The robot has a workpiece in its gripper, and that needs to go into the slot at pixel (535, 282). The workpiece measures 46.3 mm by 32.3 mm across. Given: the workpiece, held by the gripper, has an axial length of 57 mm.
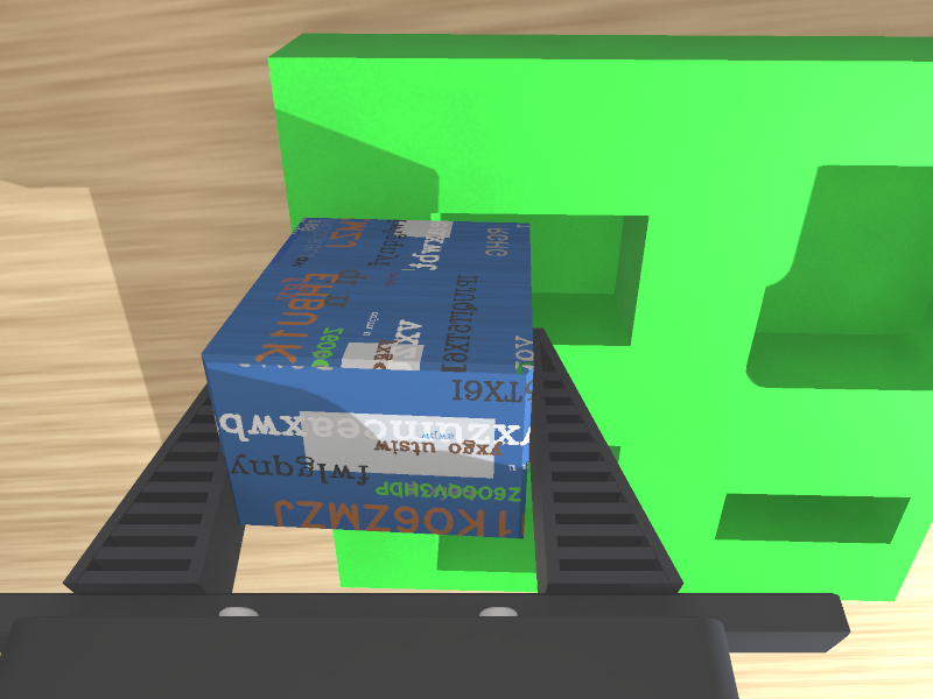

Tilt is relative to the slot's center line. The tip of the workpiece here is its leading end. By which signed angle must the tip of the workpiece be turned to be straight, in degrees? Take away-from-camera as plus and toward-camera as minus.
-1.6°
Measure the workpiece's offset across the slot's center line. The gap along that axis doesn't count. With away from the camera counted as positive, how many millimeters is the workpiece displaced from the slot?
-1.9 mm
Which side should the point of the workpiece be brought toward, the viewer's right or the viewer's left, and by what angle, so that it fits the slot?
The viewer's left, 2.0°
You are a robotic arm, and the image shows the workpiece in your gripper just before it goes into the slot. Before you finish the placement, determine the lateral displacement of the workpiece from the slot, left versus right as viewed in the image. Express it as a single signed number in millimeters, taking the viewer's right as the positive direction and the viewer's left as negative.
-25.8 mm
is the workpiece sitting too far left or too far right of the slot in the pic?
too far left
